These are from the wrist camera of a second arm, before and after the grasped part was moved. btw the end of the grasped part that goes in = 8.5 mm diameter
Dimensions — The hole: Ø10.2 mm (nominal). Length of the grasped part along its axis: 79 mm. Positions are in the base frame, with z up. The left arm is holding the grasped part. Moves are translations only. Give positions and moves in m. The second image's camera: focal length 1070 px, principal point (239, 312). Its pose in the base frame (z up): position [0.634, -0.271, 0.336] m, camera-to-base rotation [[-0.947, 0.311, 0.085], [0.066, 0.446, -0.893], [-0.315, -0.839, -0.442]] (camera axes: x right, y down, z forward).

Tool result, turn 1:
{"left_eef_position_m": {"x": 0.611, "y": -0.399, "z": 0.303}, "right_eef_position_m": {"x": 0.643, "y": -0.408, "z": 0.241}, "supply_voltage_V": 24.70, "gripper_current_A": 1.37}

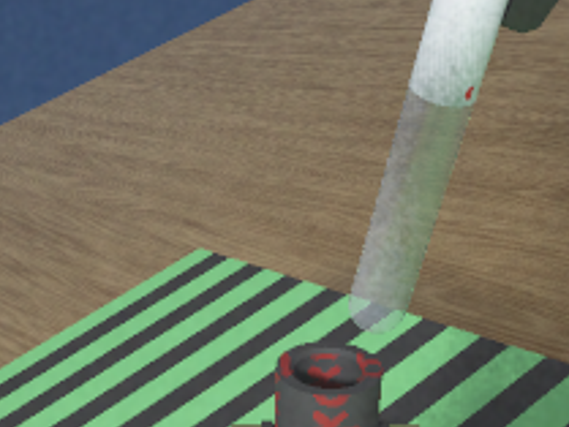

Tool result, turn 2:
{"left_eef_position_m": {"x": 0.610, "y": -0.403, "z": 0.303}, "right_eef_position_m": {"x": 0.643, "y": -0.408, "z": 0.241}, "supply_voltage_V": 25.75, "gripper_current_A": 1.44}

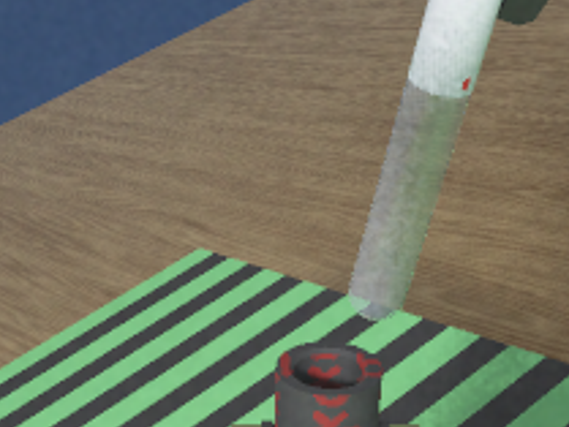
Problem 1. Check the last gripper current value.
1.44 A
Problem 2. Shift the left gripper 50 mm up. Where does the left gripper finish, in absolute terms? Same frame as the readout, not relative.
{"x": 0.610, "y": -0.403, "z": 0.353}
